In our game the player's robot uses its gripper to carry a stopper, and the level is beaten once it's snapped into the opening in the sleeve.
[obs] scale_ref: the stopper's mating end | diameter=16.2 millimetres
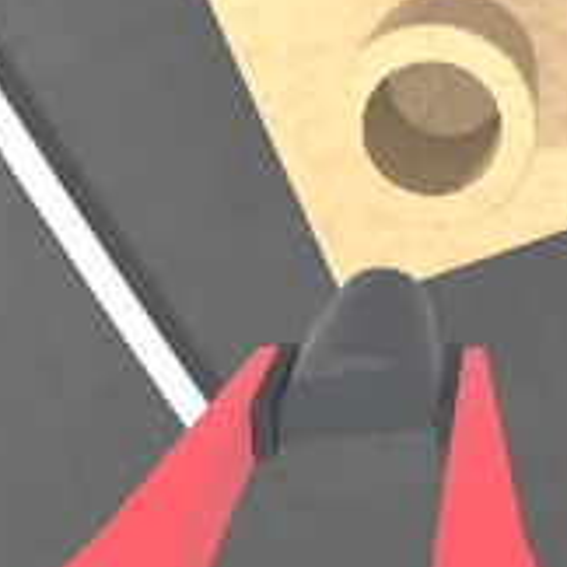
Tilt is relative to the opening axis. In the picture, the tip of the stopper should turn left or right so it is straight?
right

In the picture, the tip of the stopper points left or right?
left

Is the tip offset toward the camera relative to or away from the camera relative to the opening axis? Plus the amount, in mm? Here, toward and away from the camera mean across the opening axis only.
Away, 24 mm

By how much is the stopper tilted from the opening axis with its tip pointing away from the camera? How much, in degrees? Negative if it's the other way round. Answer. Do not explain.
0

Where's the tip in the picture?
[382, 312]

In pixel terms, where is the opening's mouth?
[431, 129]

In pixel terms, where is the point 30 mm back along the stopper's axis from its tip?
[358, 425]

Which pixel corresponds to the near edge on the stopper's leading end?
[395, 269]

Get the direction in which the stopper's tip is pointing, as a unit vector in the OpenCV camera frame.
[0.01, -0.46, 0.89]

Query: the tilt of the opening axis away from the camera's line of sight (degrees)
15°

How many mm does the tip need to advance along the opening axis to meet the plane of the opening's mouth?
Can't tell exactly from nearly end-on: probably 0 to 12 mm. A side view would settle it.

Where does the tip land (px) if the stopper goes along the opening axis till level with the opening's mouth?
[384, 305]

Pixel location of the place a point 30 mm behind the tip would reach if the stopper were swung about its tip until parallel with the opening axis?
[351, 421]
